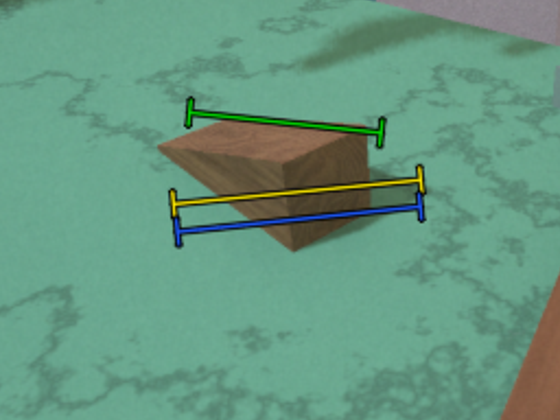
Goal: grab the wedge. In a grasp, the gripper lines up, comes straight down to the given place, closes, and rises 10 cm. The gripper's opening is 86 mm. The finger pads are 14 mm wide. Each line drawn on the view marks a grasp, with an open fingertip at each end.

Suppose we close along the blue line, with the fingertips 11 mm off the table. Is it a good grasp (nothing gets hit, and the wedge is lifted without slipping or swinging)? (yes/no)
no
